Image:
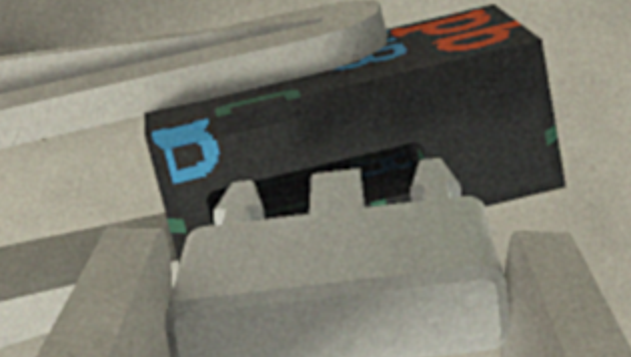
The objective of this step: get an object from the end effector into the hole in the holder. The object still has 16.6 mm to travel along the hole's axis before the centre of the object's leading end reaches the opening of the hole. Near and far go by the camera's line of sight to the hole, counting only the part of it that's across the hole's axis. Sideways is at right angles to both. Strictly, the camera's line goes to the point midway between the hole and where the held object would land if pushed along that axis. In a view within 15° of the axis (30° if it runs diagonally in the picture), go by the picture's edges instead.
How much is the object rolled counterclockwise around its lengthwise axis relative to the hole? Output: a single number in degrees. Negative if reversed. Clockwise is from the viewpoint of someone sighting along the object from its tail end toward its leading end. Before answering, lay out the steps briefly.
Across its leading end, its midline runs from [233, 205] to [444, 180]
Matched to the hole, that would run from [235, 213] to [443, 171]
So it's rolled about 5° clockwise
Answer: -5
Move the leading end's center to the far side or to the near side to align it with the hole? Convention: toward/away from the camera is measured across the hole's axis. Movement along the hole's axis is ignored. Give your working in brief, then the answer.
Leading end at [338, 192], hole at [319, 190]
Gap along the axis ≈ 16.6 mm
Pushed straight in, it lands at [322, 155]
Its miss has a component of 30.6 px to the near side
Scale that way ≈ 7.48 px/mm
Offset = 30.6 / 7.48 = 4.1 mm
Answer: far side
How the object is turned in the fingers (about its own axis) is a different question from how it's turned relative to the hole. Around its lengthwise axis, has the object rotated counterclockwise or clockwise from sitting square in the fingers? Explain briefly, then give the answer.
Across its leading end, its midline runs from [233, 205] to [444, 180]
Square in the fingers, that would run from [232, 192] to [445, 193]
So it's rolled about 8° counterclockwise
Answer: counterclockwise
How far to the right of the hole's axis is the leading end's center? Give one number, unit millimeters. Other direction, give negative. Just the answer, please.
+2.1
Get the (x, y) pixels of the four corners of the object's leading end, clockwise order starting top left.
[229, 182], [442, 157], [446, 202], [237, 227]
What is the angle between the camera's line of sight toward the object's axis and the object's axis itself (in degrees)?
18°
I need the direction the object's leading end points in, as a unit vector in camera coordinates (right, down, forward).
[-0.02, -0.36, 0.93]
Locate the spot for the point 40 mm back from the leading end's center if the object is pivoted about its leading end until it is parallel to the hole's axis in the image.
[393, 317]
